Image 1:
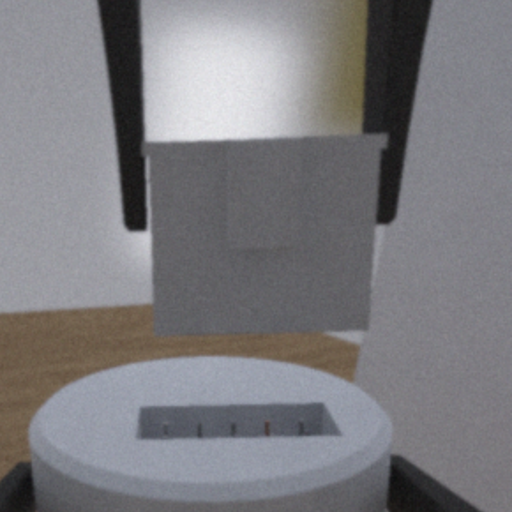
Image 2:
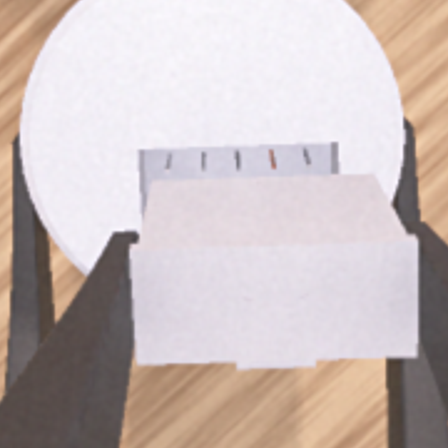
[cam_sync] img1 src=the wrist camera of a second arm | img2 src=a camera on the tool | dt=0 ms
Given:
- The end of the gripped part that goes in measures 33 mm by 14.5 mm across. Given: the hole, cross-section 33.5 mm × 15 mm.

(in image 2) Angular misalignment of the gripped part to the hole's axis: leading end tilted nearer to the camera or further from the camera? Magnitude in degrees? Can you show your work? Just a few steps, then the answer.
If it were straight, the gripped part would be seen about 20° from end-on
It's seen about 20° from end-on
Its rear end leans 20 - 20 = 0°
So: 0 degrees
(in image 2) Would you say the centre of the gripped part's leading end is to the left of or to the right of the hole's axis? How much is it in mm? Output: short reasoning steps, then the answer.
Leading end at (264, 222), hole at (239, 188)
Gap along the axis ≈ 17.2 mm
Pushed straight in, it lands at (259, 187)
Its miss has a component of 20.0 px to the right
Scale that way ≈ 5.96 px/mm
Offset = 20.0 / 5.96 = 3.4 mm
So: right, 3.4 mm
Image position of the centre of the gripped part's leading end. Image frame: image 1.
(255, 322)
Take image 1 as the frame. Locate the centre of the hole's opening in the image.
(234, 420)
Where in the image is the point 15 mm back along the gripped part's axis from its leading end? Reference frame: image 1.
(256, 230)
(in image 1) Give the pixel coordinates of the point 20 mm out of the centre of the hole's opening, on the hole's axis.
(235, 306)
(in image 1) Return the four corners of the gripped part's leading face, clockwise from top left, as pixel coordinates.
(156, 315), (346, 310), (368, 331), (154, 336)
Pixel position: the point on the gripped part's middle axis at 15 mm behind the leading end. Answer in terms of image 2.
(269, 260)
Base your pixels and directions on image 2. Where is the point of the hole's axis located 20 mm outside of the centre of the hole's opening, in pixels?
(242, 230)
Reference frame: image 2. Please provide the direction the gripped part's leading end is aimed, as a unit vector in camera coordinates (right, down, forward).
[0.02, -0.22, 0.98]
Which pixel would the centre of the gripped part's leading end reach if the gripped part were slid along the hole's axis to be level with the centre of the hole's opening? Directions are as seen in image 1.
(254, 419)
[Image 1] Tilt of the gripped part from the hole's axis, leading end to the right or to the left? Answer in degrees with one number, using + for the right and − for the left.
0
